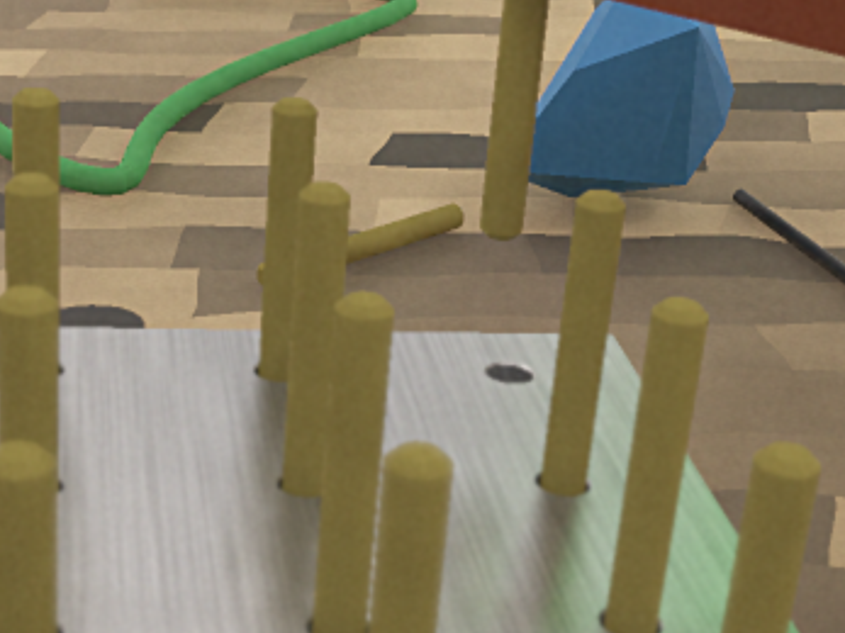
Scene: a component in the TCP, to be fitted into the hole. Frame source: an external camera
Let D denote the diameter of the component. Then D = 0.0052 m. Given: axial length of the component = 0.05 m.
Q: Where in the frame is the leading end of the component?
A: [500, 235]

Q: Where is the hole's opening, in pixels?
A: [509, 372]

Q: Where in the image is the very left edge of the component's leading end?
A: [486, 234]

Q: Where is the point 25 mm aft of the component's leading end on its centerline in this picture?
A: [523, 31]

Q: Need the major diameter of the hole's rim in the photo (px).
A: 48 px

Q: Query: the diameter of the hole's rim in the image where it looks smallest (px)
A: 20 px

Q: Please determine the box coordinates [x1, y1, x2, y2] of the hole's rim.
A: [486, 362, 533, 383]

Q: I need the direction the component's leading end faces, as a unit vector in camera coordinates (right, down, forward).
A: [-0.09, 0.89, 0.45]

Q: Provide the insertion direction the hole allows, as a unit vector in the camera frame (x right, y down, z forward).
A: [-0.09, 0.89, 0.45]

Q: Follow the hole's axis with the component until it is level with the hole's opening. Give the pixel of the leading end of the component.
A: [484, 375]

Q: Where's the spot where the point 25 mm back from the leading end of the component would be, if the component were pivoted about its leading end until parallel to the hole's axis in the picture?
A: [523, 31]

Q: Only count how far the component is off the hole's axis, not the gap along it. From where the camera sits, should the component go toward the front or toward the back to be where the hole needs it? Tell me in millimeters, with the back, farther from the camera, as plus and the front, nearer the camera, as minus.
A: +1.6 mm

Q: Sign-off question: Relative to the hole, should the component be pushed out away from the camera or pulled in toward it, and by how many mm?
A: Out away from the camera, 1.6 mm

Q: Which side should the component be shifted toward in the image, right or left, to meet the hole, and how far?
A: Right, 3.1 mm

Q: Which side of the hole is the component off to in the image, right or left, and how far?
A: Left, 3.1 mm
